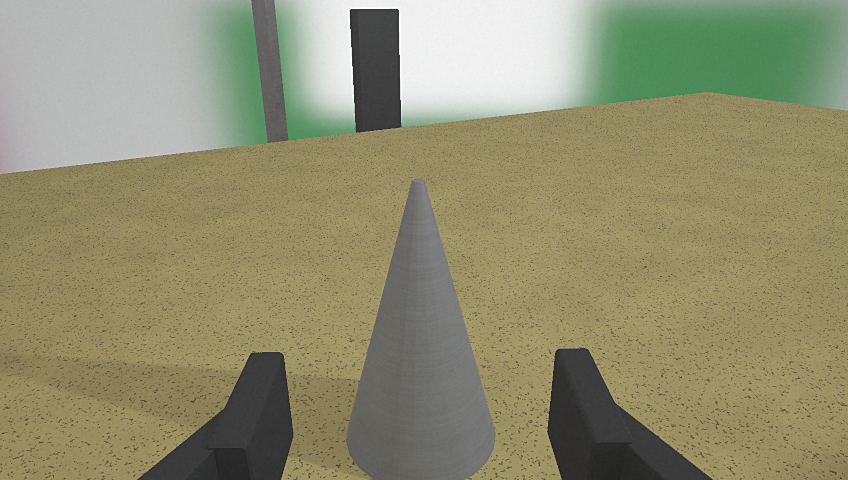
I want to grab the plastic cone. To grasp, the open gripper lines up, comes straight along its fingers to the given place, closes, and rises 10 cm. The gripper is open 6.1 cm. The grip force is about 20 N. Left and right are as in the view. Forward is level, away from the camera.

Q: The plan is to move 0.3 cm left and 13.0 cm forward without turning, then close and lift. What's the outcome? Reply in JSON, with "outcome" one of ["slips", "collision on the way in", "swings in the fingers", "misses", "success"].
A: {"outcome": "slips"}

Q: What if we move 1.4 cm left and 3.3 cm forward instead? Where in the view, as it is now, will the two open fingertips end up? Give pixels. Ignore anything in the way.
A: (264, 323) and (476, 321)

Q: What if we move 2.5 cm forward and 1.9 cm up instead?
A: (303, 274) and (536, 272)

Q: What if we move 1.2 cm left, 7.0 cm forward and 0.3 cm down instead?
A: (299, 274) and (473, 272)

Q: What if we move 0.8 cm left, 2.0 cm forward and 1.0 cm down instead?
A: (281, 379) and (504, 376)

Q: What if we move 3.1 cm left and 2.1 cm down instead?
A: (171, 465) and (417, 462)

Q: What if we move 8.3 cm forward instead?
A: (339, 250) and (503, 248)

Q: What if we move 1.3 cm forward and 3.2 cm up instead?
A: (288, 248) and (549, 245)
